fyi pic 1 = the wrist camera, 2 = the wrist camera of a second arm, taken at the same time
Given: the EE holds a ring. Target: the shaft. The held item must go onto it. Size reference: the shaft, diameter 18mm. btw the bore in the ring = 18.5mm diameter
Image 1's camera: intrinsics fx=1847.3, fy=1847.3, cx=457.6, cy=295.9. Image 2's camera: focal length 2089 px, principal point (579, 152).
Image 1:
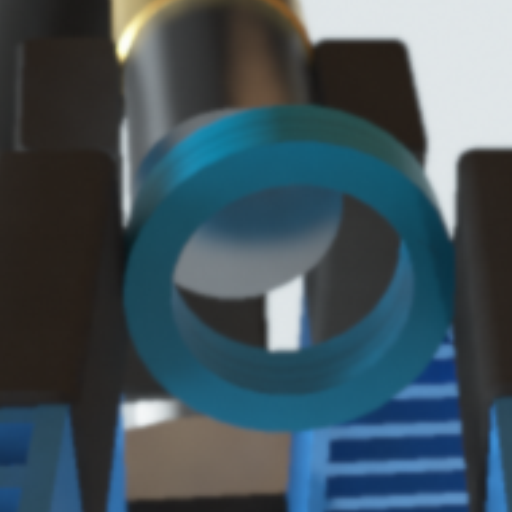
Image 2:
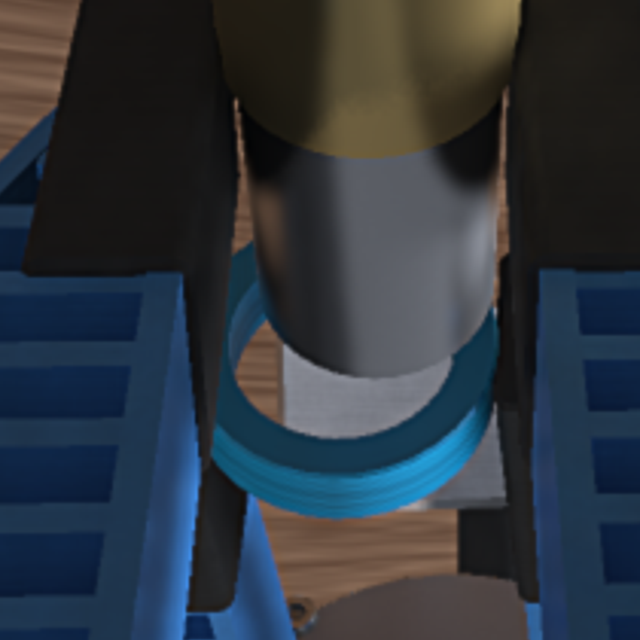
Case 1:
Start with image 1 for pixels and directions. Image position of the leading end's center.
(285, 250)
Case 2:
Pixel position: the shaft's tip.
(237, 205)
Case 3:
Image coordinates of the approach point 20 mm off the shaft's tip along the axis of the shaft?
(255, 326)
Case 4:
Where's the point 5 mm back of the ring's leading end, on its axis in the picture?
(291, 281)
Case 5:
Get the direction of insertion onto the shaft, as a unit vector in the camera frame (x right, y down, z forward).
[-0.17, -0.50, 0.85]
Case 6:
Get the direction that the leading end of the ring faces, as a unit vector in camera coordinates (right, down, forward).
[-0.17, -0.50, 0.85]
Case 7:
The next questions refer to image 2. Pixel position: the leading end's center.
(342, 338)
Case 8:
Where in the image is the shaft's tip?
(377, 277)
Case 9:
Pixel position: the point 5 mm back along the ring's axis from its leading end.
(344, 371)
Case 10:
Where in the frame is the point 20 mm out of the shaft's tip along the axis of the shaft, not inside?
(381, 411)
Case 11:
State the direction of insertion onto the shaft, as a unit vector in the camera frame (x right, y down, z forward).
[0.06, -0.61, -0.79]
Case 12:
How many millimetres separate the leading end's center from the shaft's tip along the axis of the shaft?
11.8 mm
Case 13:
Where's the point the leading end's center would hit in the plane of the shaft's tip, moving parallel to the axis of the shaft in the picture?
(337, 256)
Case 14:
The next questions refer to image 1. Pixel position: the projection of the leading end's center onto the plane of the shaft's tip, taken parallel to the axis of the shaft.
(273, 184)
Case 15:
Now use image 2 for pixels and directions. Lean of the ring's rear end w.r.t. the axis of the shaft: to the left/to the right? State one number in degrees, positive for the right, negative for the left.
0
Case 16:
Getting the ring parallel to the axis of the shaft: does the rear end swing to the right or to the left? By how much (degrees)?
0°
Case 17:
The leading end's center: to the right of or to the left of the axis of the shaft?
left
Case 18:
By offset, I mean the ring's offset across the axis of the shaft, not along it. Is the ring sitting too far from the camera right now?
Yes
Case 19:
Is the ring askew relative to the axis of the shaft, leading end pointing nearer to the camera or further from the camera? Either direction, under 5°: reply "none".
none
